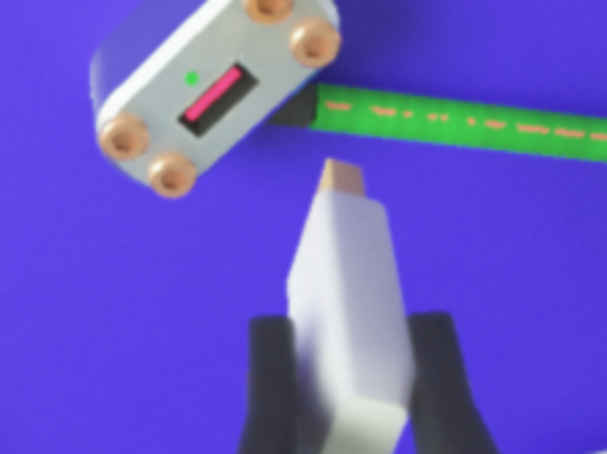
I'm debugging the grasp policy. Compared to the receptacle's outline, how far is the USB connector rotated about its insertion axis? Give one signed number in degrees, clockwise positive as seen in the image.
-30.4°
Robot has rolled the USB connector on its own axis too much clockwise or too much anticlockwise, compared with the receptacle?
anticlockwise
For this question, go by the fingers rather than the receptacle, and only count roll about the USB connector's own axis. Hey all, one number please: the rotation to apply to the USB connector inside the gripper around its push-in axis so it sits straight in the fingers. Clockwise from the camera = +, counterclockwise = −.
-17.0°
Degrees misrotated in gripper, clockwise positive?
+17.0°
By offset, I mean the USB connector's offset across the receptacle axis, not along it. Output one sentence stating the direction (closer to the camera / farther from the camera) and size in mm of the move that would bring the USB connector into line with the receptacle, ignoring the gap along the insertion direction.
Move it 4 mm closer to the camera.
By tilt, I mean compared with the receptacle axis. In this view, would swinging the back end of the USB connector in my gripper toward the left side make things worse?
Yes
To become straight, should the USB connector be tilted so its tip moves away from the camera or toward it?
It should be tilted so its tip moves toward the camera.
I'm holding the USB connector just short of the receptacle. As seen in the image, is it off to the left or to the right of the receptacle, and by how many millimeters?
To the right, 11 mm
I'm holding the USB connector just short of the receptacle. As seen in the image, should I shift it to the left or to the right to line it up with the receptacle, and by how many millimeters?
To the left, 11 mm
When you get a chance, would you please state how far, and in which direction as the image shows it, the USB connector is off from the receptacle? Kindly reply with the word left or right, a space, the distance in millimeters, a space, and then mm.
right 11 mm
